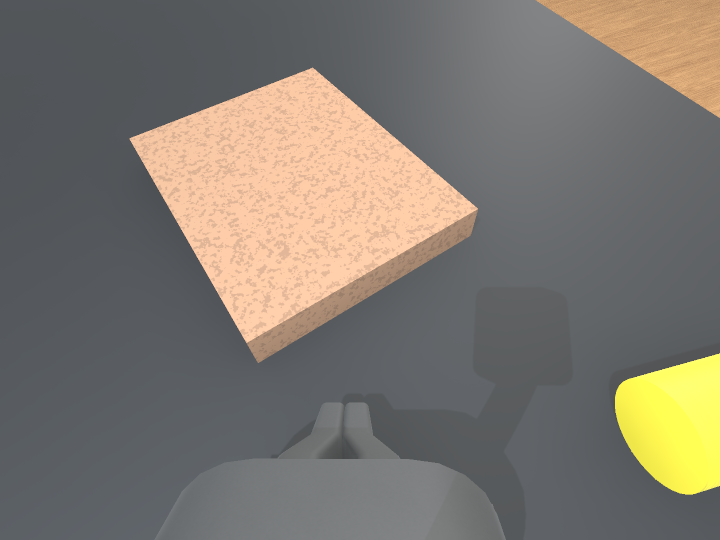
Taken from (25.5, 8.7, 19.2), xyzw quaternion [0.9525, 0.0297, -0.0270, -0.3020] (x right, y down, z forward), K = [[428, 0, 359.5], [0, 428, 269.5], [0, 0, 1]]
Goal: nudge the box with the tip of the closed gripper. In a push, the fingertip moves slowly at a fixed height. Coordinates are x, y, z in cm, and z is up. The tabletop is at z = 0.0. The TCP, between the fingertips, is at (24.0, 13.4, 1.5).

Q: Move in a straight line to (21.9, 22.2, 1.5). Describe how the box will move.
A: It slides along with almost no turn.

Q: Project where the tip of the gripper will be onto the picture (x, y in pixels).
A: (322, 253)

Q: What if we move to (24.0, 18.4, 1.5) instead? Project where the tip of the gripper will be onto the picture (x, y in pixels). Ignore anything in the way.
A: (355, 319)

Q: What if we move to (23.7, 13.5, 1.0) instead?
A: (339, 427)

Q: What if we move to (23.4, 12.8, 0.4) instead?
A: (331, 450)

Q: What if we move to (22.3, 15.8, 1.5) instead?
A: (311, 368)

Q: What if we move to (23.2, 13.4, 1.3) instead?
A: (326, 428)

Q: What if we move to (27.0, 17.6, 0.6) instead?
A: (418, 346)
